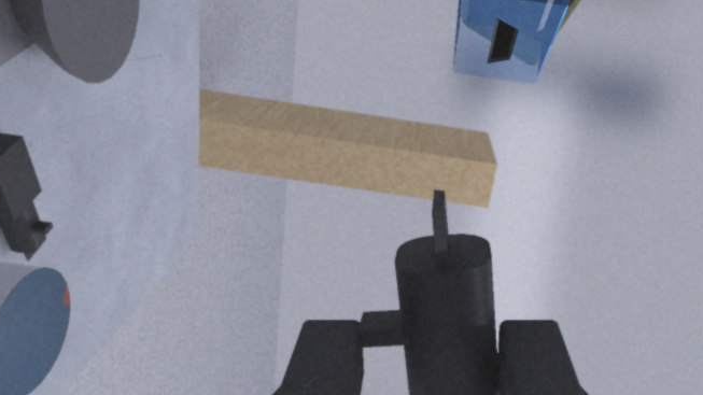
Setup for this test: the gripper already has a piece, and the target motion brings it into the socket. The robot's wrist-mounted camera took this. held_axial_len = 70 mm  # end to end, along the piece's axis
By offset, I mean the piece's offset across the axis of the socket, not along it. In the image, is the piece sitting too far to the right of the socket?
No

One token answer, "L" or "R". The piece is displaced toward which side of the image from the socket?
L

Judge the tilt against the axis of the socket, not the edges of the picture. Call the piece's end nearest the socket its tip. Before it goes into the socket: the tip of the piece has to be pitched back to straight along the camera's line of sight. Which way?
Away from the lens

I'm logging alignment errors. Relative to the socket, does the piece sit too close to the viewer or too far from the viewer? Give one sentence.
It sits too far from the viewer.

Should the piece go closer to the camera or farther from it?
Closer

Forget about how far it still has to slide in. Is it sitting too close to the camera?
No

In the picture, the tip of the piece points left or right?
left

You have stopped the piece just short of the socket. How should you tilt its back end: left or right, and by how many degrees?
Left, 12°
